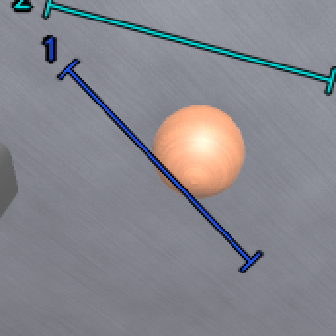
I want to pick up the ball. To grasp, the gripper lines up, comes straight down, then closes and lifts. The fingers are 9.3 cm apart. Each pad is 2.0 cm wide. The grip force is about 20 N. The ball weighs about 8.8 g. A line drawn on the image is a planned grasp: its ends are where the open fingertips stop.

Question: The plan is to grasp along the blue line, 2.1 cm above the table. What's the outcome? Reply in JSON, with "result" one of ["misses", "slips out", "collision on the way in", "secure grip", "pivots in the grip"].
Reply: {"result": "slips out"}
